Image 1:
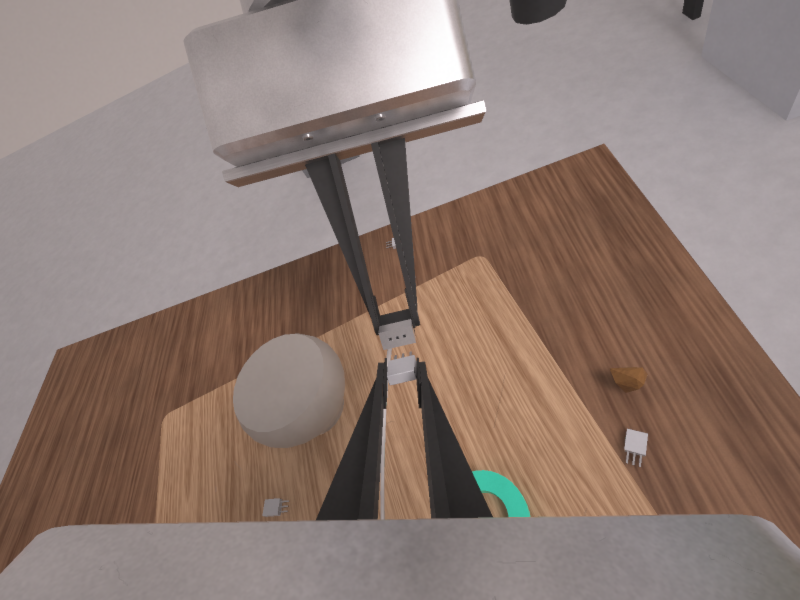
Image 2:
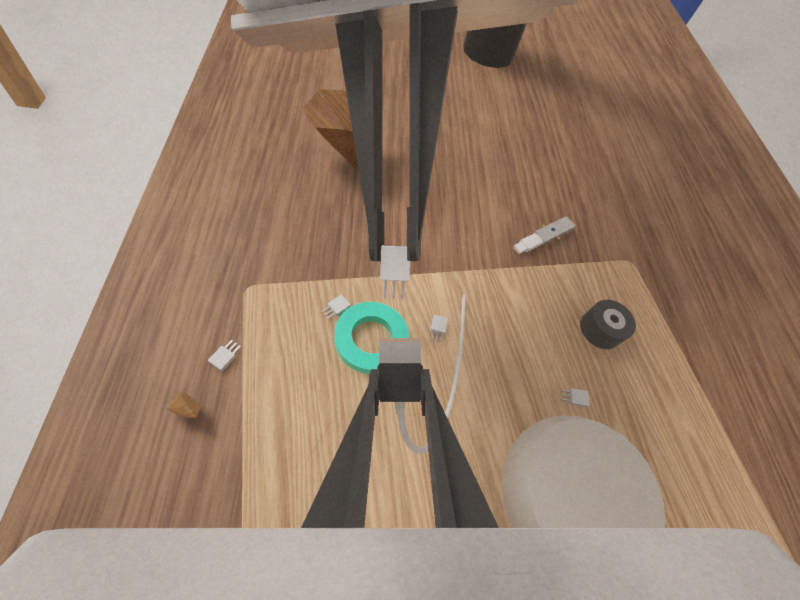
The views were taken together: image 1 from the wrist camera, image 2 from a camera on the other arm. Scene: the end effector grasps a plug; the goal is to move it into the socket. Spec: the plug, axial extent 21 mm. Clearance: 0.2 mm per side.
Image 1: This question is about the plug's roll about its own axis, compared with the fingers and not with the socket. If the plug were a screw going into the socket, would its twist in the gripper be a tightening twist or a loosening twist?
It would be a loosening twist of 15 degrees.
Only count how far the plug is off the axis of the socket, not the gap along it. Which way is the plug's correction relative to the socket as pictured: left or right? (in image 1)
Left
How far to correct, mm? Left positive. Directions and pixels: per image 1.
3 mm
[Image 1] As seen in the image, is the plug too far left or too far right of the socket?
Too far right
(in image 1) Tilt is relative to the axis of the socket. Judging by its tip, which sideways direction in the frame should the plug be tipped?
Left
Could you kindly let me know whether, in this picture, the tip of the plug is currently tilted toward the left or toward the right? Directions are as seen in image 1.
The tip is tilted toward the right.
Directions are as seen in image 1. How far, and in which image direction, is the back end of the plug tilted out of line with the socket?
2° to the left
